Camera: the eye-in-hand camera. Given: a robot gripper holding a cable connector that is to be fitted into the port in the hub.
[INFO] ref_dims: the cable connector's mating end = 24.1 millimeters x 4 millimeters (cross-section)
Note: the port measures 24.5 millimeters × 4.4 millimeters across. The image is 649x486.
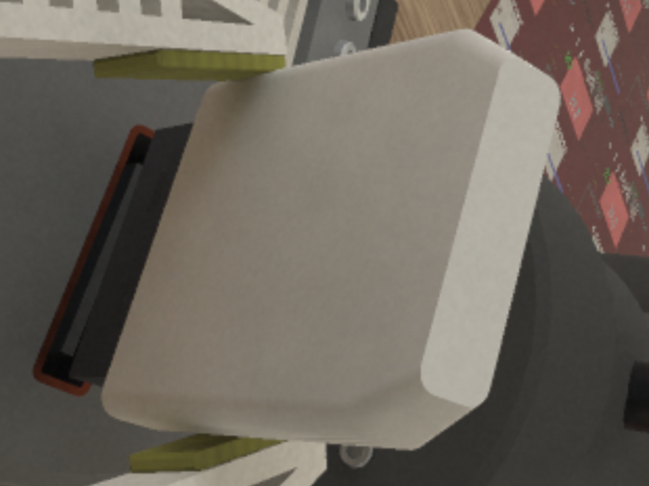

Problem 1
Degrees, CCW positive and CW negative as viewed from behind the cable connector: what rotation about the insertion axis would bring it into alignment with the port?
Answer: -4°
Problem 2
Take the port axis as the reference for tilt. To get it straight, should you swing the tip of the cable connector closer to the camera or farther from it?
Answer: closer
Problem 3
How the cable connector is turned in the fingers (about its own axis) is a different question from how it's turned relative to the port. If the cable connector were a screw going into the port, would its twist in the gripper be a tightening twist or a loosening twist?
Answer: It would be a tightening twist of 26 degrees.
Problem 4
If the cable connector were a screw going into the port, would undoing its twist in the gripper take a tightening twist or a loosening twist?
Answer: It would take a loosening twist of 26 degrees.
